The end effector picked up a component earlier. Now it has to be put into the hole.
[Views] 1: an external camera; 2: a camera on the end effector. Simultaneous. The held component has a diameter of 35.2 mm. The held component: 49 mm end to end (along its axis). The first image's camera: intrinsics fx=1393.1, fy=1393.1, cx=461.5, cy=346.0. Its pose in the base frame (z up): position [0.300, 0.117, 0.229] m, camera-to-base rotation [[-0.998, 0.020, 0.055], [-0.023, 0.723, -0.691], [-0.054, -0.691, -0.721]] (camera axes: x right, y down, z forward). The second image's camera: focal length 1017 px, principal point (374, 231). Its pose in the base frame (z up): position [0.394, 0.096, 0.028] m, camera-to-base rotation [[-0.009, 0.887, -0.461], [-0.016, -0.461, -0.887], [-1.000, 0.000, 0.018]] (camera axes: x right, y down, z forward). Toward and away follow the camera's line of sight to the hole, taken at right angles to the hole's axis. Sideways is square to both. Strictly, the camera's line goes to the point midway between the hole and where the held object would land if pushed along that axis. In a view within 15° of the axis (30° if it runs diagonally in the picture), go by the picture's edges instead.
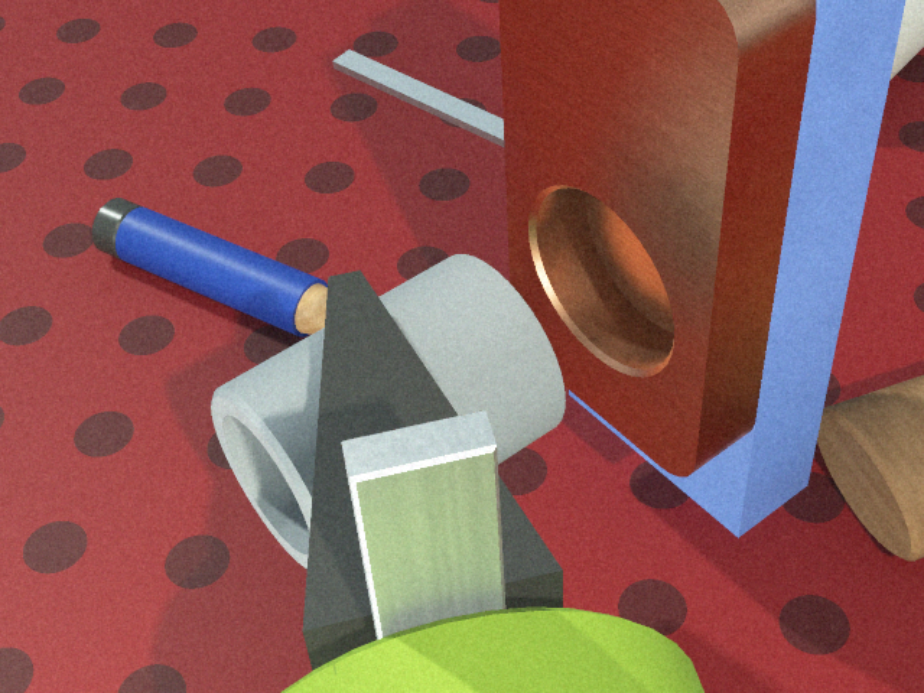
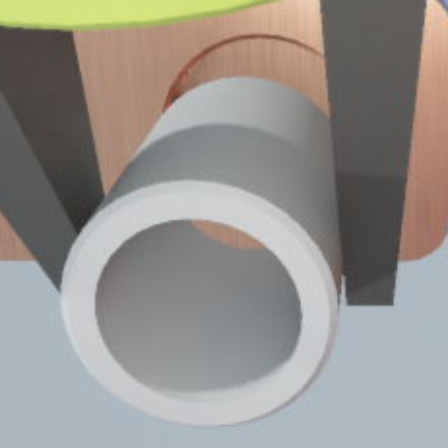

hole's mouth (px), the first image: (598, 283)
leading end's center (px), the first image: (500, 343)
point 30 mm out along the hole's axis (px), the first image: (469, 362)
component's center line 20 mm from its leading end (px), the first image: (408, 398)
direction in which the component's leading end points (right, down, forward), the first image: [0.79, -0.47, 0.39]
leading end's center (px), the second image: (248, 178)
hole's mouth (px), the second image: (264, 137)
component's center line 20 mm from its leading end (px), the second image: (231, 224)
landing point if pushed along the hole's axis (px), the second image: (264, 137)
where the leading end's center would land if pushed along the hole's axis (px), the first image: (598, 283)
